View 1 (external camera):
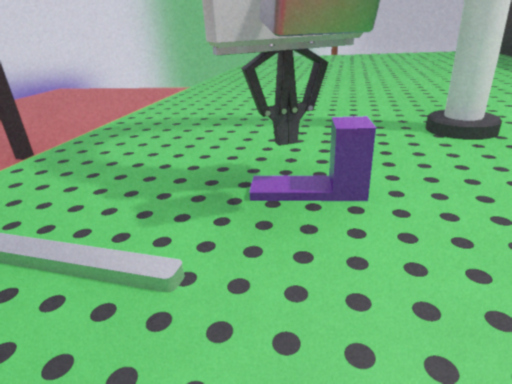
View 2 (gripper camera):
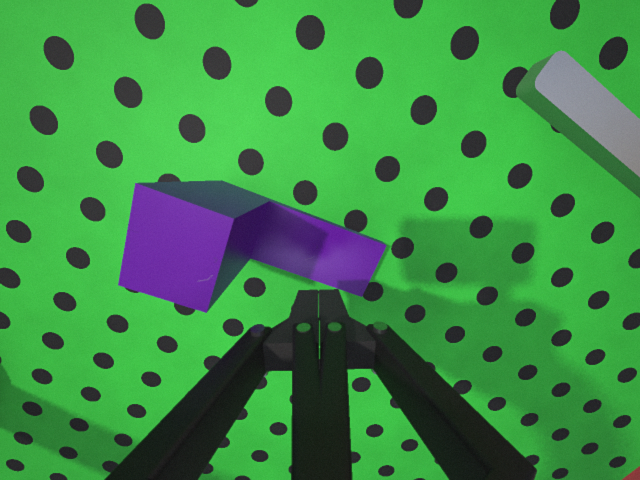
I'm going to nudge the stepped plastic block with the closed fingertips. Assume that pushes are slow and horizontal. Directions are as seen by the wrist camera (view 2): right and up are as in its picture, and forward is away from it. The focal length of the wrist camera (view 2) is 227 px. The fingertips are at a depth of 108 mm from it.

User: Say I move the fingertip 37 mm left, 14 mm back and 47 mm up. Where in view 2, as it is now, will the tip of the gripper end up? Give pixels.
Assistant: (230, 195)

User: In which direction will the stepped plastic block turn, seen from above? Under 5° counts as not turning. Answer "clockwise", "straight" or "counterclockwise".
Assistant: counterclockwise

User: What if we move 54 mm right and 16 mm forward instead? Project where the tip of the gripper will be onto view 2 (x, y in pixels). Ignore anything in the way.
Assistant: (417, 292)

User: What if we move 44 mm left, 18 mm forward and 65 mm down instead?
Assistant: (239, 408)

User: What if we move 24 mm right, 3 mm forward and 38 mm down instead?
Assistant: (368, 376)

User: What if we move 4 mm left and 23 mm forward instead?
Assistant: (312, 289)

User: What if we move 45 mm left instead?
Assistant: (223, 299)

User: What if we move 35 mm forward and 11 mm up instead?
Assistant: (318, 267)

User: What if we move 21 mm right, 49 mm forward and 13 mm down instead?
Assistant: (350, 300)
